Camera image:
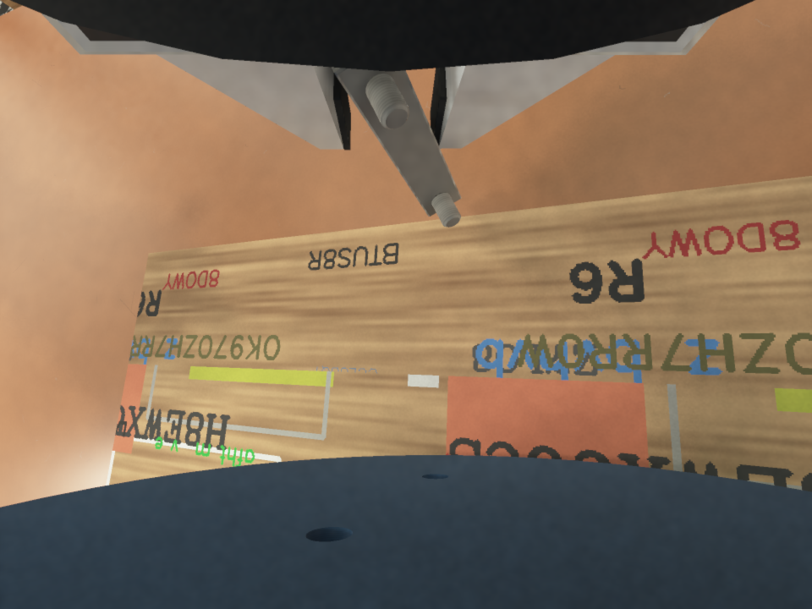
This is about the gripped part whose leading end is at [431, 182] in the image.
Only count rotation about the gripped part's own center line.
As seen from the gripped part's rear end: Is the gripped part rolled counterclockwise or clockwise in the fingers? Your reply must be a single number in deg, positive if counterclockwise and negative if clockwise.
-22
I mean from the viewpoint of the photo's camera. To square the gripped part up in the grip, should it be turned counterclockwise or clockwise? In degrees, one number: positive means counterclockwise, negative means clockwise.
-22
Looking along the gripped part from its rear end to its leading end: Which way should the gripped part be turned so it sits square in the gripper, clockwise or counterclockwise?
Counterclockwise
